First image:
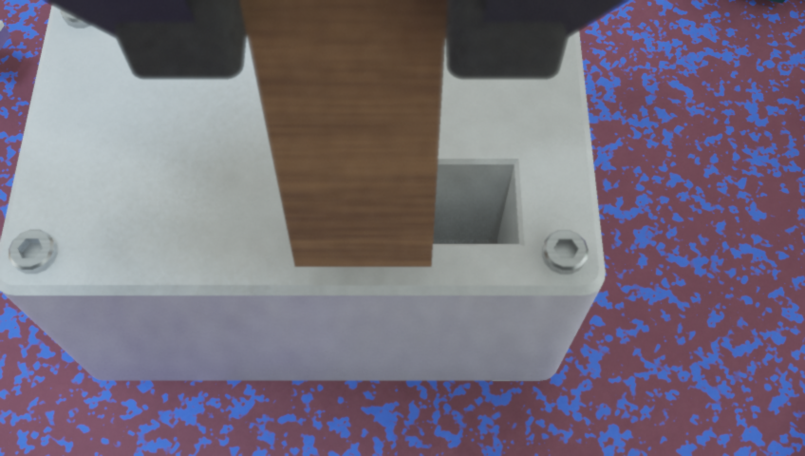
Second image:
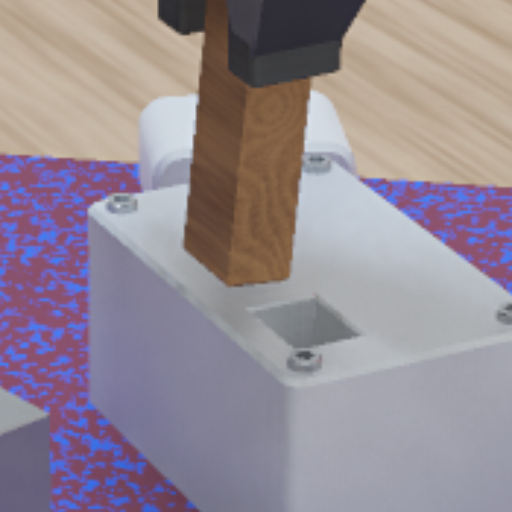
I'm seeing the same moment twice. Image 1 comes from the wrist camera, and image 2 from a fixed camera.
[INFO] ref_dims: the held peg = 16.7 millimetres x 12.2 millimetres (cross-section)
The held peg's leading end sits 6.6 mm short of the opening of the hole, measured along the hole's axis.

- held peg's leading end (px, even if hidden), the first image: (364, 228)
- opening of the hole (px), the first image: (455, 201)
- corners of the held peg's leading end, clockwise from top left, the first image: (307, 194), (423, 194), (424, 264), (303, 264)
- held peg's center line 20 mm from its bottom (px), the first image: (358, 131)
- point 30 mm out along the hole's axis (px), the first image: (470, 70)
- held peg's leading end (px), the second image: (235, 267)
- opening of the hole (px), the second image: (306, 321)
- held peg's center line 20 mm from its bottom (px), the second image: (246, 159)
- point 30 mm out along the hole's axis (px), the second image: (308, 160)
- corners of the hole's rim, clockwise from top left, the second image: (250, 308), (314, 295), (362, 334), (297, 348)
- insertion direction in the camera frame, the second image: [0.01, 0.92, 0.39]
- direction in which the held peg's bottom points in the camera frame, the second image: [-0.08, 0.93, 0.36]
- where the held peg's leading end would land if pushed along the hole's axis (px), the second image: (235, 302)
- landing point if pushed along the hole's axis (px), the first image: (366, 250)
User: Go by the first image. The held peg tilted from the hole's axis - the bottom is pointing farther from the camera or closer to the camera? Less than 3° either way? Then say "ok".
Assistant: closer
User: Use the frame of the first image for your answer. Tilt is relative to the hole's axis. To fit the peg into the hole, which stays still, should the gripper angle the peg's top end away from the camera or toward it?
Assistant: Angle the top end 6 degrees toward the camera.
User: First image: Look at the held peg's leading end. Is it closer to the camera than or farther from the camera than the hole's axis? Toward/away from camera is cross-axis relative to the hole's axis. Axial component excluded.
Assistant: closer
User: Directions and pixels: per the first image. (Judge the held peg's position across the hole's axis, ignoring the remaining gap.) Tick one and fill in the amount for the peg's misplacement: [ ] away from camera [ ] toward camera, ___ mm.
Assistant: Toward camera, 7.7 mm
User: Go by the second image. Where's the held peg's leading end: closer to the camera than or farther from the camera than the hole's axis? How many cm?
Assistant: 0.72 cm farther
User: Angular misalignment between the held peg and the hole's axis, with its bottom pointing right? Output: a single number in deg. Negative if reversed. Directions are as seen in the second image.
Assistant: -5
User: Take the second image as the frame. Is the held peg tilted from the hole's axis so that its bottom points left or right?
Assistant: left
